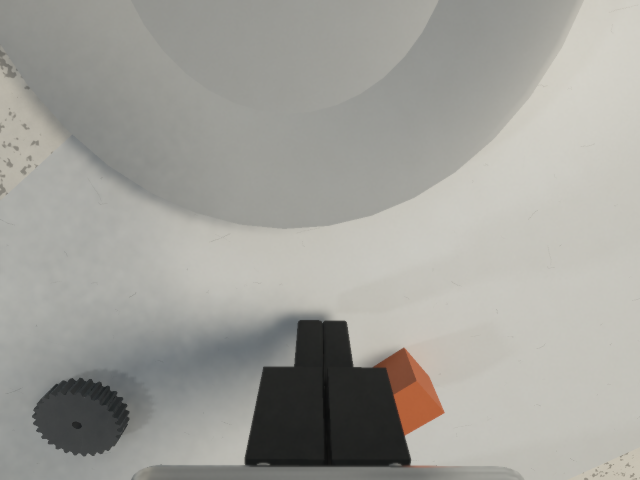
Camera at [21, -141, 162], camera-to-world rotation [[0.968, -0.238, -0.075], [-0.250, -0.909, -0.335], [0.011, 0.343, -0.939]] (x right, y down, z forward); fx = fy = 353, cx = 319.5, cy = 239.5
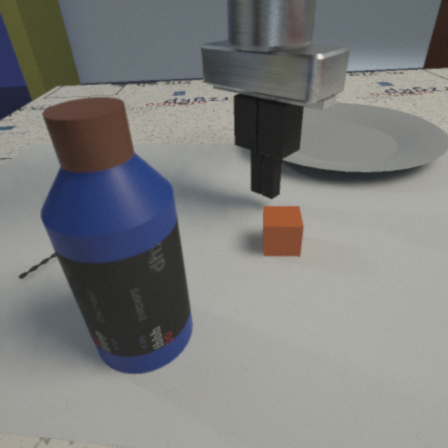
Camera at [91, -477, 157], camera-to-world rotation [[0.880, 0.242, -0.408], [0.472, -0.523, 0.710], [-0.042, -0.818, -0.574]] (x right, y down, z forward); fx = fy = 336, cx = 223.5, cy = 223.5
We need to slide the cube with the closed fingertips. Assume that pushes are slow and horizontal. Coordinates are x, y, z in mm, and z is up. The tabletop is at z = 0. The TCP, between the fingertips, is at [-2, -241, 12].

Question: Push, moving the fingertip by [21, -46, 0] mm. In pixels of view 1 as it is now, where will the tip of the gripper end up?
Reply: [380, 391]

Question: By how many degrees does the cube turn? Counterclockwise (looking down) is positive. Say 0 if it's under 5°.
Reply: 30
